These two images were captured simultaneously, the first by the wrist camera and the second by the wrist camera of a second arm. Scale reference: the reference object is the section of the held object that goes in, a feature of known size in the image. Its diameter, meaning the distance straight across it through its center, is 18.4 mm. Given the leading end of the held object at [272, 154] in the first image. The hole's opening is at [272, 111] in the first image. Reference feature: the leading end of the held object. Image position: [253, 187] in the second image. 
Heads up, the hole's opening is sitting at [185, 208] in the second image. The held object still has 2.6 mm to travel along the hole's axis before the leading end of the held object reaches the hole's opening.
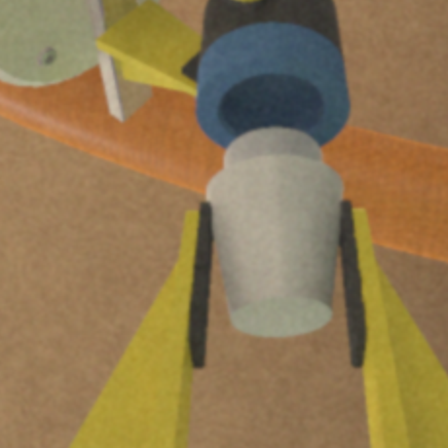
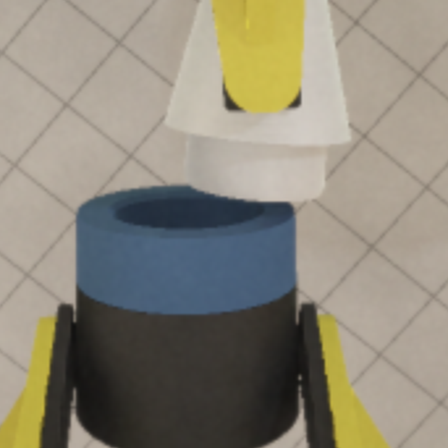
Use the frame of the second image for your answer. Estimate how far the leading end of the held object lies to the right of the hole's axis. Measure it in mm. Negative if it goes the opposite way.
9
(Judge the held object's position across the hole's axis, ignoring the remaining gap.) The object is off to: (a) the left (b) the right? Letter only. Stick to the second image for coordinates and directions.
b
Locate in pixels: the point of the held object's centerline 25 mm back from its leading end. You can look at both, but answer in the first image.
[280, 300]
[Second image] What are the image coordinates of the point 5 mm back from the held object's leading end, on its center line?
[255, 148]
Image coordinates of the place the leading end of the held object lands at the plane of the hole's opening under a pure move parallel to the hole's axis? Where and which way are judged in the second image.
[253, 208]
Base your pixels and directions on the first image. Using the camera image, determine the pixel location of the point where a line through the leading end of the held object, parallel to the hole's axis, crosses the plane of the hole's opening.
[272, 141]
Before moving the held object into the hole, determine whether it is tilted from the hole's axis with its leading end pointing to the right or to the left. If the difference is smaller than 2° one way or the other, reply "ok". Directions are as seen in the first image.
ok
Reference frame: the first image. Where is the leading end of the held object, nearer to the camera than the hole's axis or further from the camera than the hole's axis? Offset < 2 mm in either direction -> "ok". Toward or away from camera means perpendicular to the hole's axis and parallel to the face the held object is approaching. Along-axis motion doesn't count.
further
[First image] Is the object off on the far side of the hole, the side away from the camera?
Yes
